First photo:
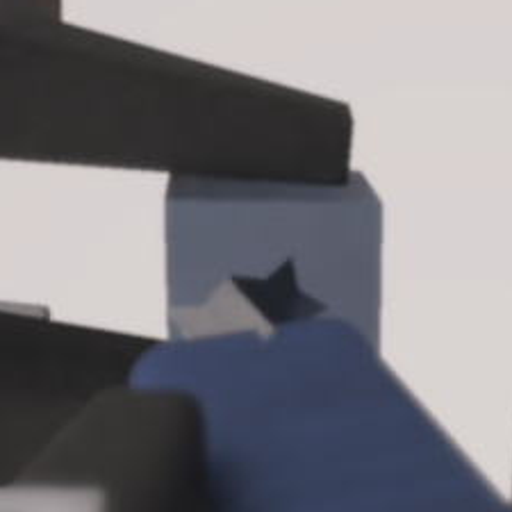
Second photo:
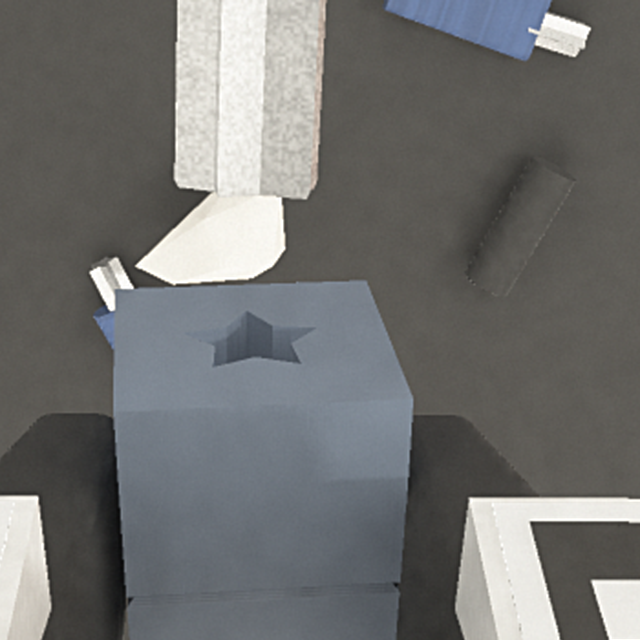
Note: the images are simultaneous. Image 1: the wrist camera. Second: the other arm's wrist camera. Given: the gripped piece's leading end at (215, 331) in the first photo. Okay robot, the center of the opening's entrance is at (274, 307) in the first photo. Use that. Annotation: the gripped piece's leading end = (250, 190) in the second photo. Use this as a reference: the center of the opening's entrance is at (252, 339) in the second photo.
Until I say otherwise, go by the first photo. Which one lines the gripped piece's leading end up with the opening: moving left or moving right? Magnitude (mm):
Right, 5 mm
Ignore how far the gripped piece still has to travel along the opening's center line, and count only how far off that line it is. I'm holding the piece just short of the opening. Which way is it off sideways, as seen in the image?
Left.
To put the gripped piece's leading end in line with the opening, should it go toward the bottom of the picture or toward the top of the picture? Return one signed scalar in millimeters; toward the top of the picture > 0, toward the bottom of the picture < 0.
-1
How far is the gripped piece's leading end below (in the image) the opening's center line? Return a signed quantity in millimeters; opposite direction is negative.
-1
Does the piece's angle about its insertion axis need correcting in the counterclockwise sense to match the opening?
No.
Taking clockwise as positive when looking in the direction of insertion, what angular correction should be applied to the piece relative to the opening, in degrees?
6°
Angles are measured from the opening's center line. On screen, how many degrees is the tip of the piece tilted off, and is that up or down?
4°, up
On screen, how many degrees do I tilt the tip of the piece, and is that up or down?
4°, down
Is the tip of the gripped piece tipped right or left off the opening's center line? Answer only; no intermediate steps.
Left
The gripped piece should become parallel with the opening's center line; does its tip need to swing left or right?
Right
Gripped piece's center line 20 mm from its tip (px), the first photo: (277, 410)
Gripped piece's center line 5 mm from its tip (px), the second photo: (254, 99)
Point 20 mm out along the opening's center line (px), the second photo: (249, 17)
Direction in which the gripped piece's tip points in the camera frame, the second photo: [-0.04, 0.94, 0.35]
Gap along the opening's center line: 12 mm
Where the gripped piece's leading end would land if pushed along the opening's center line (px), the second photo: (252, 374)
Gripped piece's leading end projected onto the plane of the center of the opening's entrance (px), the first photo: (214, 302)
